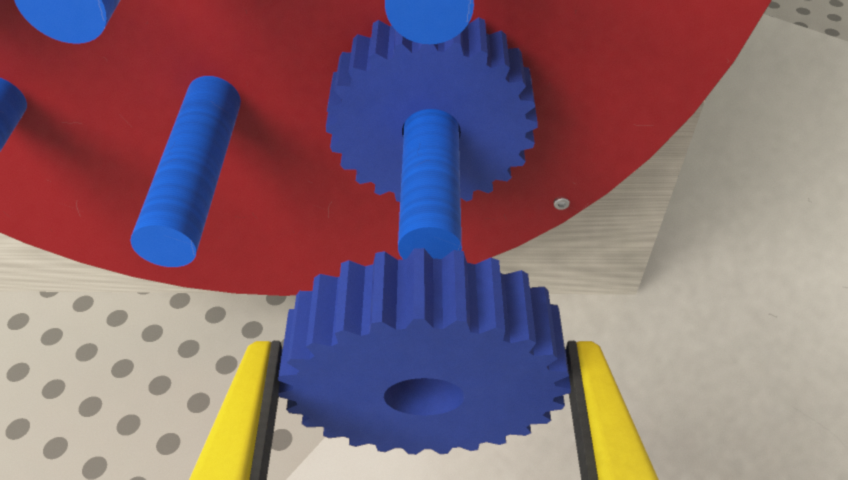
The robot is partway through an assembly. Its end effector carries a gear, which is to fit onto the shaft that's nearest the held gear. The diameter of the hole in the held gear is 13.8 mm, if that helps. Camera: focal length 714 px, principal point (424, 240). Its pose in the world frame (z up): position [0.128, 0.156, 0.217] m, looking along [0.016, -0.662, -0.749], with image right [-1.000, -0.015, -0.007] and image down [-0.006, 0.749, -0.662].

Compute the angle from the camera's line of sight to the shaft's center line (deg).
49°
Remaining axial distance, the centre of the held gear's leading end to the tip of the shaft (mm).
20.3 mm
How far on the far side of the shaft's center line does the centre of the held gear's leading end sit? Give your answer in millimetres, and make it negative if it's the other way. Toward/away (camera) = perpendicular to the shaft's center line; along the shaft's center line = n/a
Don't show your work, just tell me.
-0.3
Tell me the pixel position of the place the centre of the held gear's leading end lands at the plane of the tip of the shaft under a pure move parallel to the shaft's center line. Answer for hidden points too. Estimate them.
(425, 247)
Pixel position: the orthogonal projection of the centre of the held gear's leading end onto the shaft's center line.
(428, 333)
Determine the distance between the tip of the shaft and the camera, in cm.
14.3 cm
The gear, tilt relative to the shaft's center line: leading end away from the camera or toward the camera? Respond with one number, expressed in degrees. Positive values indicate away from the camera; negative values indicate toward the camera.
-2
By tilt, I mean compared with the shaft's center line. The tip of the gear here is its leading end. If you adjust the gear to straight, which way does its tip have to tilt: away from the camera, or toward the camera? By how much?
Away from the camera, 2 degrees
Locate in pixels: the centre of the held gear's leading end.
(424, 332)
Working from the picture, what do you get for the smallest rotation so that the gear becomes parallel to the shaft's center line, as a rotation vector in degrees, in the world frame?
[2, 0, -1]
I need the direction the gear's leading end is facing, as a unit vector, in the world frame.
[0.01, -1.00, 0.04]
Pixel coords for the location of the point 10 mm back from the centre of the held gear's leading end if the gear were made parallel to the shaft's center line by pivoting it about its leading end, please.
(423, 381)
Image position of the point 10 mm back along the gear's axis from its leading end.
(424, 382)
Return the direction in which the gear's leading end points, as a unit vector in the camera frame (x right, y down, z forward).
[0.00, -0.78, 0.63]
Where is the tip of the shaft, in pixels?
(429, 248)
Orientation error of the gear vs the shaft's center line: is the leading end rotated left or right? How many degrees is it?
Left, 1°
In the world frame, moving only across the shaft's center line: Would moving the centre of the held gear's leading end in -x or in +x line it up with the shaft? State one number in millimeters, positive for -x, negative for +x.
+0.8
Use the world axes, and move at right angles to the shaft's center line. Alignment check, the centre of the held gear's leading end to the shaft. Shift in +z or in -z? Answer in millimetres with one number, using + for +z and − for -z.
-0.3
